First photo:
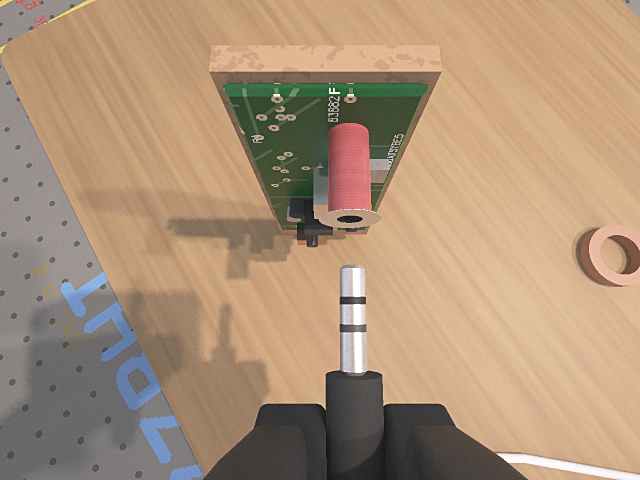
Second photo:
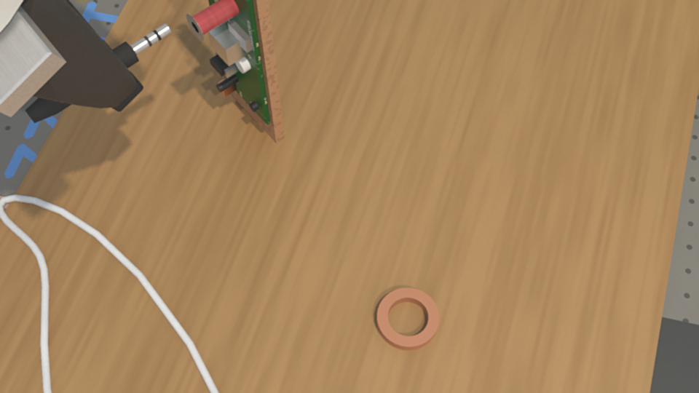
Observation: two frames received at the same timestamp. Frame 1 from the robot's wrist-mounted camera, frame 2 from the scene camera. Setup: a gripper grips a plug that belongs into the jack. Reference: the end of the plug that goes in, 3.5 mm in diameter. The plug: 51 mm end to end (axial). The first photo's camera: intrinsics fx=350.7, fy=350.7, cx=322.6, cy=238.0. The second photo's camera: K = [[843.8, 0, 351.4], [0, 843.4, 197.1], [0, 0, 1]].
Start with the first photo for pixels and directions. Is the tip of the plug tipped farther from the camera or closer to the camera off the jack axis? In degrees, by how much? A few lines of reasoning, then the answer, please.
If it were straight, the plug would be seen about 80° from end-on
It's seen about 83° from end-on
Its tail end leans 83 - 80 = 3° farther from the camera, so its tip points closer to the camera
Answer: 3° closer

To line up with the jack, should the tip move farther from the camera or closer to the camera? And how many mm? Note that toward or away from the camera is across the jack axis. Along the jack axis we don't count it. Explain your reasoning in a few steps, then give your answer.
The first photo: tip at (352, 265), jack at (349, 219)
The second photo: tip at (169, 27), jack at (195, 27)
Let g be the gap along the axis, d the offset away from the first photo's camera, and s the offset to the right in the first photo
s ≈ 0.2 mm
In the first photo it looks 6.3 mm out along the axis: 0.95 g + 0.3 d = 6.3
In the second photo it looks -4.0 mm across the axis (down is positive): 0.68 d + 0.74 s = -4.0
Solving: g = 8.6 mm, d = -6.1 mm
Answer: 6.1 mm farther

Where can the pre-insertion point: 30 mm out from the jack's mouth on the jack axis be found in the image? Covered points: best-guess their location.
(353, 427)

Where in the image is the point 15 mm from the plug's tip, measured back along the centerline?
(353, 382)

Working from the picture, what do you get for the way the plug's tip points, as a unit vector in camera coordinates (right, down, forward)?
[0.00, -0.98, 0.19]

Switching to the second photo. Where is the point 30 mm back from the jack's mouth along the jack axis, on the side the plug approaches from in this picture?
(116, 74)

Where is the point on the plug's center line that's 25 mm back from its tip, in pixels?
(102, 70)

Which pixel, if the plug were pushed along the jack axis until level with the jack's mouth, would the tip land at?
(191, 14)

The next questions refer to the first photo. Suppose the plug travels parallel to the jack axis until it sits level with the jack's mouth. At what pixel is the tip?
(350, 206)

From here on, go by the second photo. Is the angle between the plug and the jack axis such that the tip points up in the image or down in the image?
up
